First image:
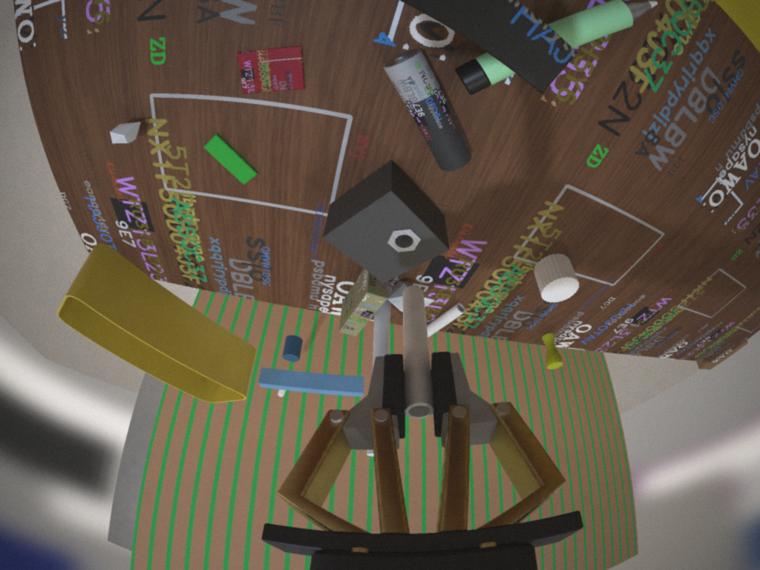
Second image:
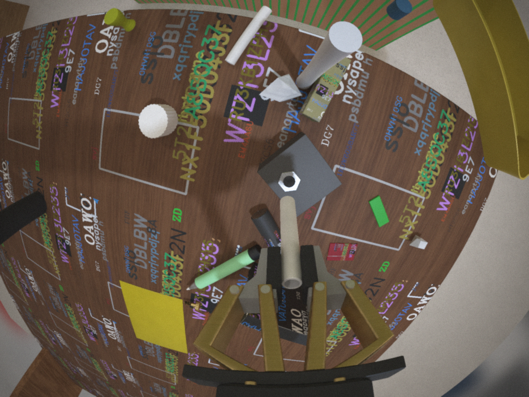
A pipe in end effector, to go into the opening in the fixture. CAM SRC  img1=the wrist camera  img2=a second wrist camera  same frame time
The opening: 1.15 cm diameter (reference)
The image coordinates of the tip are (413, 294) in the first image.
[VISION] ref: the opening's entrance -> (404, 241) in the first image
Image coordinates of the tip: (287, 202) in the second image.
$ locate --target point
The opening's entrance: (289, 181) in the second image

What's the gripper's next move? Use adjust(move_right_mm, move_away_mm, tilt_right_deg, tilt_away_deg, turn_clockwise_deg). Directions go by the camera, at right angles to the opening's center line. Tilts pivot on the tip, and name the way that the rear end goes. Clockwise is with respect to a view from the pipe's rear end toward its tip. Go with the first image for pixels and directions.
adjust(-4.1, 3.1, -1, 16, 0)
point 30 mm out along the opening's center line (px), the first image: (405, 278)
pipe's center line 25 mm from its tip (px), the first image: (415, 326)
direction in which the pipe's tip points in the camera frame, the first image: [0.04, -0.59, 0.81]
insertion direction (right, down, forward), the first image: [0.03, -0.79, 0.62]
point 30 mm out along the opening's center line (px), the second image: (291, 192)
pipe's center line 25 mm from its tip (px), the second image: (288, 224)
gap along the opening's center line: 43.2 mm
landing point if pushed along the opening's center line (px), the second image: (284, 185)
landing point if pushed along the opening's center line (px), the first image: (410, 237)
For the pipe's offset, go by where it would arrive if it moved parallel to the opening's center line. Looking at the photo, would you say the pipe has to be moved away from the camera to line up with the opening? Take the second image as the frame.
No
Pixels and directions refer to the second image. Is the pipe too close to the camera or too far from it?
Too far
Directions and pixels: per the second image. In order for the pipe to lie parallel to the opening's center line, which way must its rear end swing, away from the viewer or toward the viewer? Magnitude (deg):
15° toward
